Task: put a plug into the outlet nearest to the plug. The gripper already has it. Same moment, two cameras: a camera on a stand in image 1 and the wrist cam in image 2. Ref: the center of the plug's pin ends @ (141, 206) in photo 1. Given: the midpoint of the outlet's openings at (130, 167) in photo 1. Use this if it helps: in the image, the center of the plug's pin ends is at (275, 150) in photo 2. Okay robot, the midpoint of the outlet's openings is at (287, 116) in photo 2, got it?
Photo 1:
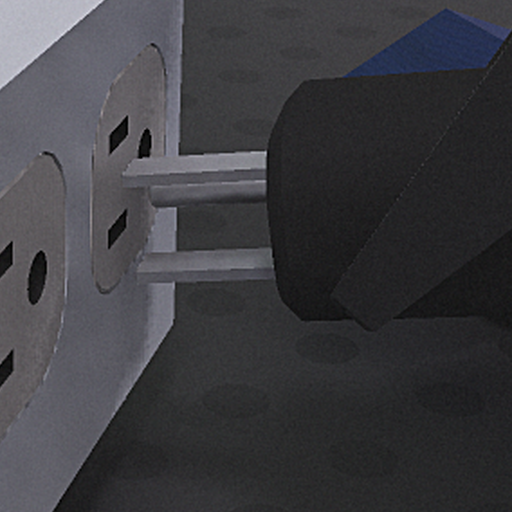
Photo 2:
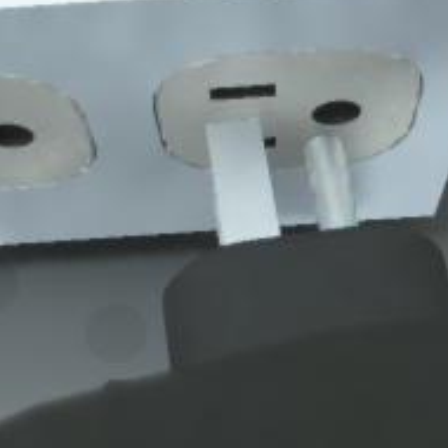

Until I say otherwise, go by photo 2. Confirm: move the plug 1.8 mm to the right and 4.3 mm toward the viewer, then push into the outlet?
No. Tilt the plug's rear end 5° to the left and 9° away from the viewer, pivoting on its tip. Then make that move, and slide it straight in.
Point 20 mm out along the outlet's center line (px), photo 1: (285, 189)
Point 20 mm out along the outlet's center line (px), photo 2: (299, 274)
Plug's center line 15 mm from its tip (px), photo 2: (294, 254)
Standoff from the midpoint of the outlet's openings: 2.0 mm
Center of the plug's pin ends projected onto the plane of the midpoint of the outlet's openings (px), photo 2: (273, 134)
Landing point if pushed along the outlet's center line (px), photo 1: (126, 204)
